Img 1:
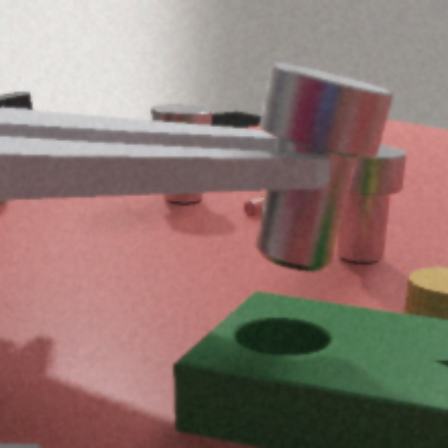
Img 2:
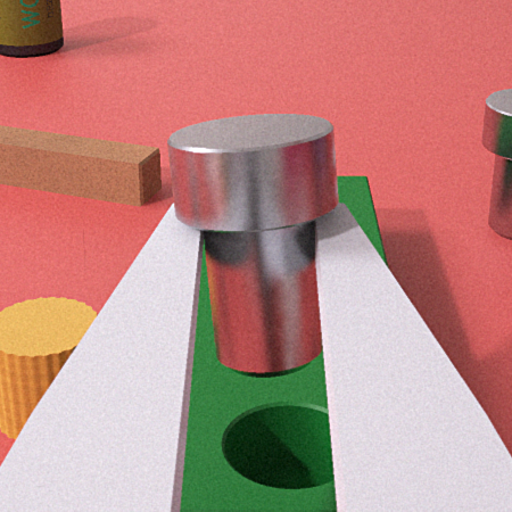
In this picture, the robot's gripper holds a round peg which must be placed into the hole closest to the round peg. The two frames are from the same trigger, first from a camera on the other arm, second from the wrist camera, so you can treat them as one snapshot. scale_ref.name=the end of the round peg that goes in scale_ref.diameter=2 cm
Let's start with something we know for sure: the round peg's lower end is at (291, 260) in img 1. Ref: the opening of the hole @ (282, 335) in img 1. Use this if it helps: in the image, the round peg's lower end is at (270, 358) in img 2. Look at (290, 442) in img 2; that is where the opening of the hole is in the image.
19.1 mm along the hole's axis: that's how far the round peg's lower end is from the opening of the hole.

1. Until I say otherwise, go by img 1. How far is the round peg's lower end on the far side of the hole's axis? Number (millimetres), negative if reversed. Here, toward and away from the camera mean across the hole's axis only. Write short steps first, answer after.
Img 1: tip at (291, 260), hole at (282, 335)
Img 2: tip at (270, 358), hole at (290, 442)
Let g be the gap along the axis, d the offset away from img 1's camera, and s the offset to the right in img 1
s ≈ 1.5 mm
In img 1 it looks 19.1 mm out along the axis: 0.93 g + 0.37 d = 19.1
In img 2 it looks -4.0 mm across the axis (right is positive): -0.95 d - 0.32 s = -4.0
Solving: g = 19.1 mm, d = 3.7 mm
Final answer: +3.7
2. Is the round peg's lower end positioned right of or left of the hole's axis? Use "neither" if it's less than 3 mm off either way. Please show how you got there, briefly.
Tip at (291, 260), hole at (282, 335)
Gap along the axis ≈ 19.1 mm
Pushed straight in, it lands at (288, 330)
Its miss has a component of 5.4 px right
Scale that way ≈ 3.72 px/mm
Offset = 5.4 / 3.72 = 1.5 mm
Final answer: neither
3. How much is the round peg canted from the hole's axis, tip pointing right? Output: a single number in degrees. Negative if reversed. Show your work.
Tip at (291, 260)
30 mm back along its center line: (319, 138)
If it were straight, that would be at (298, 136)
The difference has a component of 21.4 px right
At about 4.17 px/mm, that's 21.4 / 4.17 = 5.1 mm
Its rear end leans asin(5.1 / 30) = 10° that way, so its tip points left
Final answer: -10
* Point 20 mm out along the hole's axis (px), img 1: (286, 261)
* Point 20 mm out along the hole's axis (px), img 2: (291, 355)
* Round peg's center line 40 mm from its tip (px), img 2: (251, 149)
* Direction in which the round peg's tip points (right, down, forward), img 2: [0.08, 0.96, 0.27]
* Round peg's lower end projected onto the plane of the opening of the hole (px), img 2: (269, 441)
